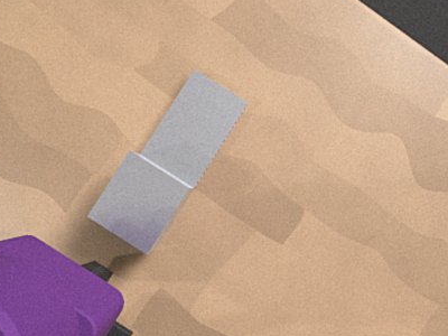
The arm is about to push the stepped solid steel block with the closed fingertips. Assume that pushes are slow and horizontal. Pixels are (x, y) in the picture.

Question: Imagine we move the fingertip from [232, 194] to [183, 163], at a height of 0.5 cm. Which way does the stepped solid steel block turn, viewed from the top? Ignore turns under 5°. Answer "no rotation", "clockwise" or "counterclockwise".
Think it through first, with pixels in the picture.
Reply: In the picture, it goes mostly left.
The center of mass is at [157, 183].
The push's line passes above the center of mass.
Pushing left, above the center of mass, turns it counterclockwise.
Answer: counterclockwise
